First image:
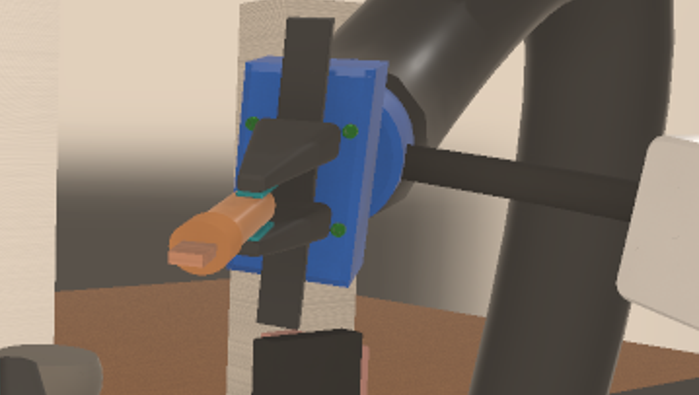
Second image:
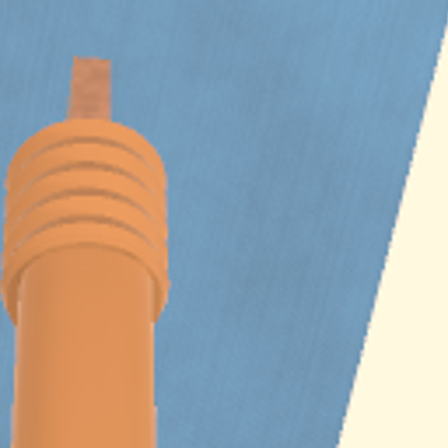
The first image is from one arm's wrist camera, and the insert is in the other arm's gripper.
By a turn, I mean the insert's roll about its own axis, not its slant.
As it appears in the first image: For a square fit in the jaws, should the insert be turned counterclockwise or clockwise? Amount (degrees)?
3 degrees clockwise
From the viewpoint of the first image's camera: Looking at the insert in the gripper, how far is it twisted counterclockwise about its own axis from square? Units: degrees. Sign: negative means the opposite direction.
3
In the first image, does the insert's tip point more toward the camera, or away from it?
toward
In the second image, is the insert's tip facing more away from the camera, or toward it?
away
